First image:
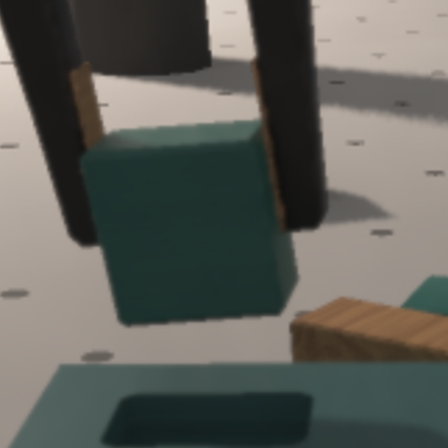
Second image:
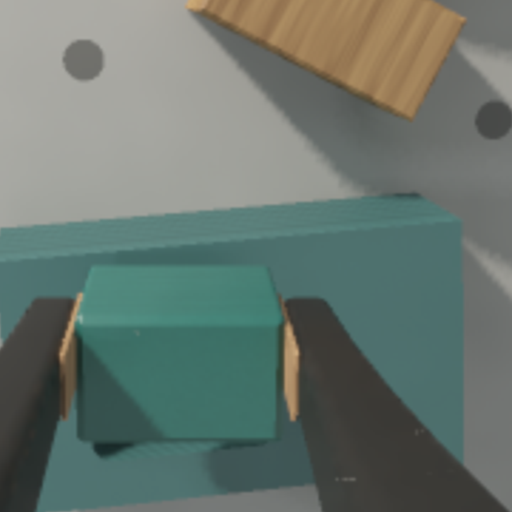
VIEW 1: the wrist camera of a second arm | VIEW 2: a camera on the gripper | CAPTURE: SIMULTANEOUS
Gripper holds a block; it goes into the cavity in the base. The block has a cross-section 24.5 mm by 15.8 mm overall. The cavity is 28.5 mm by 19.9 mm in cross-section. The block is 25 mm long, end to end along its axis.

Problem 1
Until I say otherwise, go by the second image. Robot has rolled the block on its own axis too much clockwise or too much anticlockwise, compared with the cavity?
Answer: clockwise

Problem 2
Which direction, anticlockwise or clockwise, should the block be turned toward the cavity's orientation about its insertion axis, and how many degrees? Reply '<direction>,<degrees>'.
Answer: anticlockwise,4

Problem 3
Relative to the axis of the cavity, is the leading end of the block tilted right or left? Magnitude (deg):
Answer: right, 6 degrees
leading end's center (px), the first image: (212, 306)
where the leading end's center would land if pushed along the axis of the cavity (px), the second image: (171, 297)
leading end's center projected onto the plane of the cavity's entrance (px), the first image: (219, 380)
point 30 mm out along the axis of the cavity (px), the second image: (207, 472)
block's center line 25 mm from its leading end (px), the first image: (178, 137)
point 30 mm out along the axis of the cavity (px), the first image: (191, 213)
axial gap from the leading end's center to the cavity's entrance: 12.0 mm
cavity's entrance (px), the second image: (183, 391)
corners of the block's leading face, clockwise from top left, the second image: (97, 270), (263, 271), (260, 368), (98, 367)
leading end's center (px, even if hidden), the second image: (180, 319)
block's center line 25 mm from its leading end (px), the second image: (179, 381)

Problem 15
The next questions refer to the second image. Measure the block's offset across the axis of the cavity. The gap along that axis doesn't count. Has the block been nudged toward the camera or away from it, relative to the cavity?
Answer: Toward it
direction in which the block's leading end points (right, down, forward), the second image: [-0.01, -0.26, 0.97]
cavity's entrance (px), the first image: (211, 418)
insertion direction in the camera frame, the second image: [-0.12, -0.25, 0.96]

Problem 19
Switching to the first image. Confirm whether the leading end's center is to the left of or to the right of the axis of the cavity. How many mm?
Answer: right, 1.7 mm

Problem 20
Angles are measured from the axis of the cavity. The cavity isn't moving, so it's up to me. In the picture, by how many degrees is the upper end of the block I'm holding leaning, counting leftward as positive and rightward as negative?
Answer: 6°

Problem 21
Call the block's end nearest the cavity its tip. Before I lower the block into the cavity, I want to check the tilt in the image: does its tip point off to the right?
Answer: Yes
